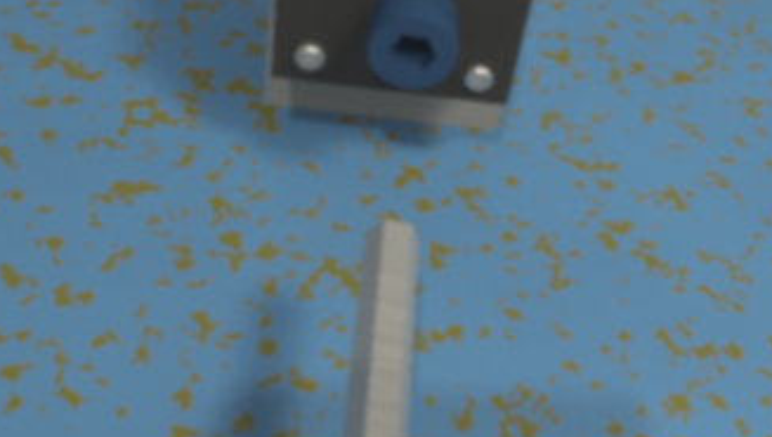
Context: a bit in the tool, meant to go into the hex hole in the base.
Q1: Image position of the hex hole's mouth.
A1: [412, 54]
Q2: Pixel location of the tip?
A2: [391, 234]
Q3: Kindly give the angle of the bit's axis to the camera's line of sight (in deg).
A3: 49°
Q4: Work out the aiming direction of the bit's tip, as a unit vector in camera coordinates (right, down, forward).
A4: [-0.06, -0.68, 0.73]
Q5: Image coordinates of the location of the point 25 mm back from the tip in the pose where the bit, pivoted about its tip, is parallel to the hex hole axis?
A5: [381, 405]
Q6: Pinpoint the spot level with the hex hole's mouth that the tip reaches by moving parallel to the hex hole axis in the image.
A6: [400, 93]
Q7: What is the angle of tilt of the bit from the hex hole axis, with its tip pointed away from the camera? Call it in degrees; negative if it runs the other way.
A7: -2
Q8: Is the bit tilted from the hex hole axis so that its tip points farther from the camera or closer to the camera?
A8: closer
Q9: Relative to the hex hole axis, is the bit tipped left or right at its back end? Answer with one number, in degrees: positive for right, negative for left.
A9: -1
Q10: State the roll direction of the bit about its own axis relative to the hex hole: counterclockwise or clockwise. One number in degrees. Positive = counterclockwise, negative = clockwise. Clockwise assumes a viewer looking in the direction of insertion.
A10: -9
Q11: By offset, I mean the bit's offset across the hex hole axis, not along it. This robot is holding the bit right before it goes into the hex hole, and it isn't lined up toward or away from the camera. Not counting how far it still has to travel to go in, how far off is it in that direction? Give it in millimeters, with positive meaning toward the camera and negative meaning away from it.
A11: -7 mm
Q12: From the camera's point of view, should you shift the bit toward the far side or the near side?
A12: The near side
